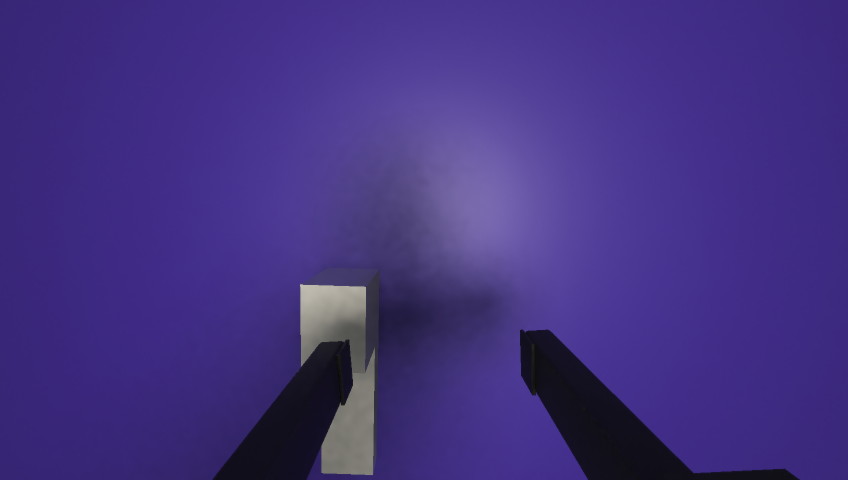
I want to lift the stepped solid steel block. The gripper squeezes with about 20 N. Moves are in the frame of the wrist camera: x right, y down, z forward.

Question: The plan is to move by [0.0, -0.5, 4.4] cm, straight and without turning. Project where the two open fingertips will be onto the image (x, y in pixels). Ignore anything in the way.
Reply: [370, 323] and [496, 316]

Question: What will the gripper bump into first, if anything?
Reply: The stepped solid steel block

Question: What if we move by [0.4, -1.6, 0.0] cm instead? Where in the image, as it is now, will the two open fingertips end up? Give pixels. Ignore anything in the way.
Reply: [359, 324] and [528, 315]

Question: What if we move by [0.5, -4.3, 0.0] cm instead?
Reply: [363, 261] and [532, 251]

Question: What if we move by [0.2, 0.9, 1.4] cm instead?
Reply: [361, 368] and [513, 360]

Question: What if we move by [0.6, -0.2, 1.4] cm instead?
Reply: [370, 345] and [522, 336]

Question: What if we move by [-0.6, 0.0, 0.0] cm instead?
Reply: [336, 361] and [505, 352]

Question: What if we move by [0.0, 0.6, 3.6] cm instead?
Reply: [367, 346] and [499, 339]

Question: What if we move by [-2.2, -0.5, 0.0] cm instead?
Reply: [298, 350] and [466, 341]

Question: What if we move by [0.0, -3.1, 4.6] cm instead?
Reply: [370, 275] and [494, 267]
